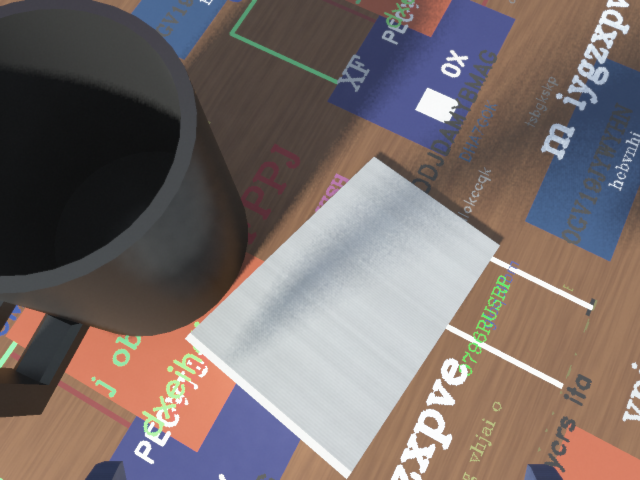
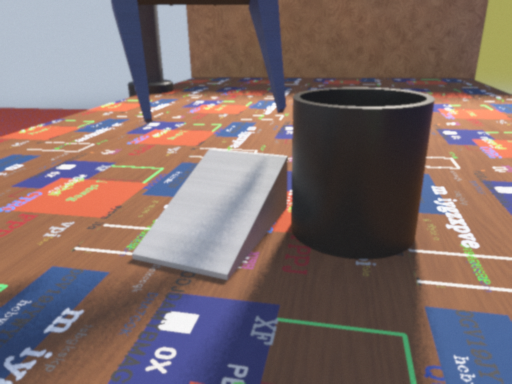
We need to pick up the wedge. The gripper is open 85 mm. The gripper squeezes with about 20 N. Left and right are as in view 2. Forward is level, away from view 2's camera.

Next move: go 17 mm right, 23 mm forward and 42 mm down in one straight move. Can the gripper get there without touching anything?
Yes.
